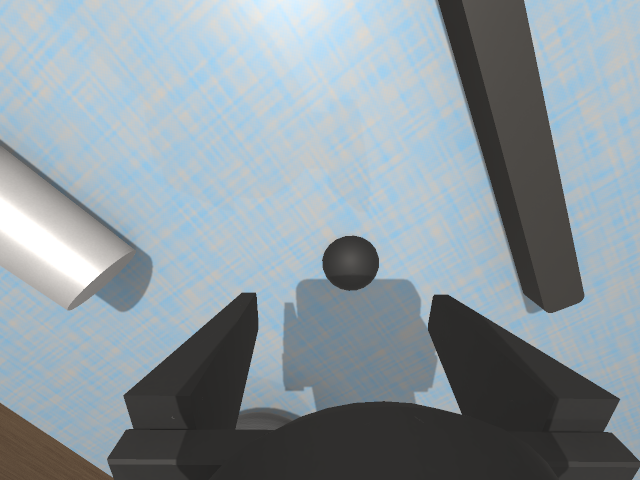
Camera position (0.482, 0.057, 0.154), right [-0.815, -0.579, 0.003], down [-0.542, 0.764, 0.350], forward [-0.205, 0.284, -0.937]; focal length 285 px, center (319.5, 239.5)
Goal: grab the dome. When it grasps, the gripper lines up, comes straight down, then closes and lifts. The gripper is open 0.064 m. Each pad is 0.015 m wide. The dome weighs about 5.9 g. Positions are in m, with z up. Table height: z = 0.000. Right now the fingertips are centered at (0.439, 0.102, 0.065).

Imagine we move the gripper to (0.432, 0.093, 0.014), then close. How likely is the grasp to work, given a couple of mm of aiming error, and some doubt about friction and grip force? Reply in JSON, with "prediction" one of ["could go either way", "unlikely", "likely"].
{"prediction": "unlikely"}

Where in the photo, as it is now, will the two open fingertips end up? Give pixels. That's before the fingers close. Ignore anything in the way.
(295, 248) and (415, 249)

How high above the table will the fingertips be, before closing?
0.014 m

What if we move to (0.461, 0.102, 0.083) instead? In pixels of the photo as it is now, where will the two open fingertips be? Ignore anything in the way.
(178, 309) and (397, 311)

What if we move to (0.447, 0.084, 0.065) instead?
(263, 259) and (448, 261)

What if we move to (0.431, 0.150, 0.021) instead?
(241, 330) and (353, 331)

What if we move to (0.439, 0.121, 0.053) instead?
(240, 324) and (389, 325)
